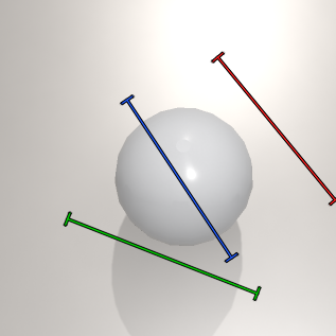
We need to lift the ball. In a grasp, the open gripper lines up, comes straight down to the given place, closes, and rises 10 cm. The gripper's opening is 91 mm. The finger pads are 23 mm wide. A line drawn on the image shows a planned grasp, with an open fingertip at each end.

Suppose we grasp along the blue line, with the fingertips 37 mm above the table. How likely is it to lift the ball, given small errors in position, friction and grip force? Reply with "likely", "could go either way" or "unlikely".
likely
